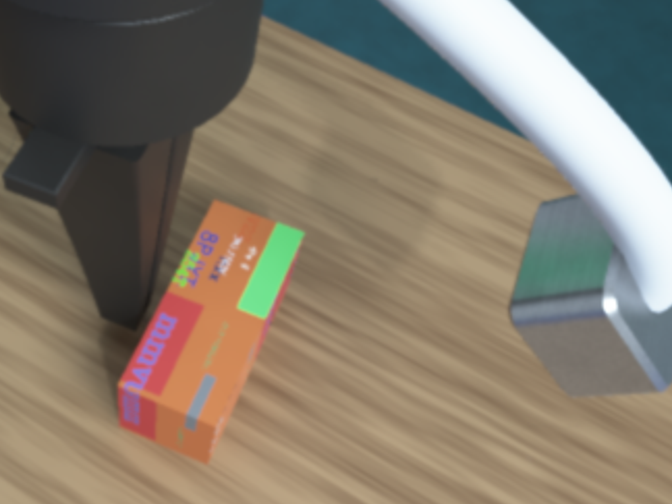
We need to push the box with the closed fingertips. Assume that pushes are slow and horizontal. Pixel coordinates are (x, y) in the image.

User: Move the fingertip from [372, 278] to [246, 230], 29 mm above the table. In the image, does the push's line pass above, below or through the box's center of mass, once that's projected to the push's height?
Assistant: Above it

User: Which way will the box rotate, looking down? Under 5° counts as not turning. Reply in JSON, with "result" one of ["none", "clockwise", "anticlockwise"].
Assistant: {"result": "anticlockwise"}
